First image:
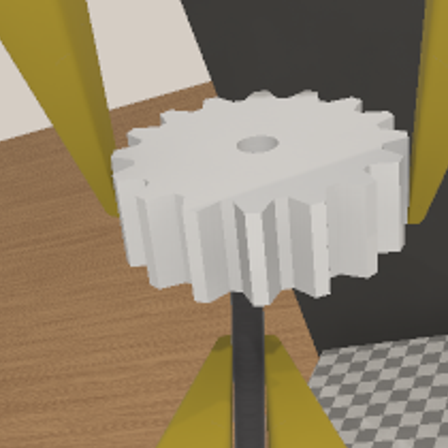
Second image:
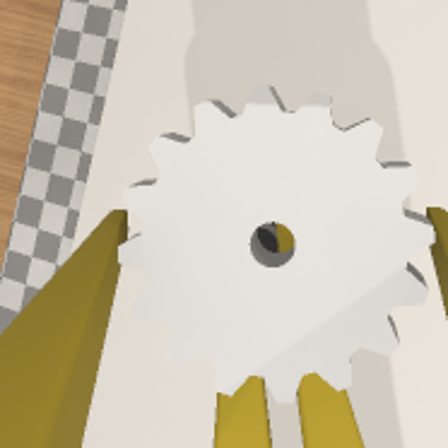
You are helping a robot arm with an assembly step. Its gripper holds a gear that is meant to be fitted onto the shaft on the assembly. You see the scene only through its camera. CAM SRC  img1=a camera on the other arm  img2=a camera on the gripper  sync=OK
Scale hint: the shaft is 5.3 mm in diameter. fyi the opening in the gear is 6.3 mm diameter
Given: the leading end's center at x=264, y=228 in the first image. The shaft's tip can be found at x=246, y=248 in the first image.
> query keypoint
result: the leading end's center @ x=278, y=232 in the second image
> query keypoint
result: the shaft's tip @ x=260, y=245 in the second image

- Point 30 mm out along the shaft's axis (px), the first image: x=242, y=56
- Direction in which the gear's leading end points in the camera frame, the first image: [0.09, 0.85, 0.52]
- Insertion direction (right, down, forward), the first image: [0.02, 0.90, 0.44]
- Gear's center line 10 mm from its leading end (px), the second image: x=274, y=240
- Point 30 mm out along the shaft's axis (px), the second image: x=257, y=253
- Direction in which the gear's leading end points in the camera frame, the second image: [0.12, -0.02, 0.99]
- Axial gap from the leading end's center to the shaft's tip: 3 mm
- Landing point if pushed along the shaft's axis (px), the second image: x=278, y=232
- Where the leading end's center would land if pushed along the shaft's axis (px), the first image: x=264, y=243

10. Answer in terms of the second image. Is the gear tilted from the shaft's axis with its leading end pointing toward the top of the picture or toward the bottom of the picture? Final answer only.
Up

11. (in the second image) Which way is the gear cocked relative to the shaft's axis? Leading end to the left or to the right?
Right

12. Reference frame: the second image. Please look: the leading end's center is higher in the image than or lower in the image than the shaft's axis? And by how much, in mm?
2 mm higher
